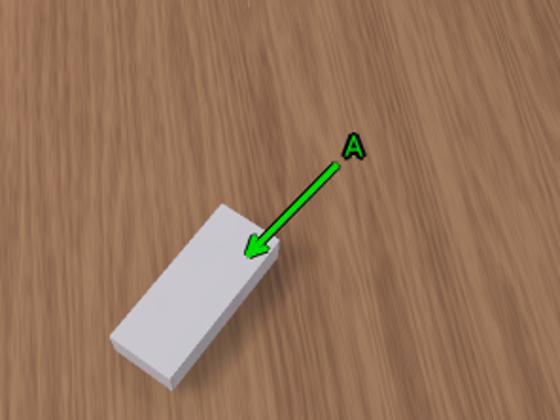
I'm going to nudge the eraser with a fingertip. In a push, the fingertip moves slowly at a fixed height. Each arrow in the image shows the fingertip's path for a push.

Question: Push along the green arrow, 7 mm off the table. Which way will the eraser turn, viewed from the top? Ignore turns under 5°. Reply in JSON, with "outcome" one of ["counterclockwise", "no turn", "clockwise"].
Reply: {"outcome": "no turn"}
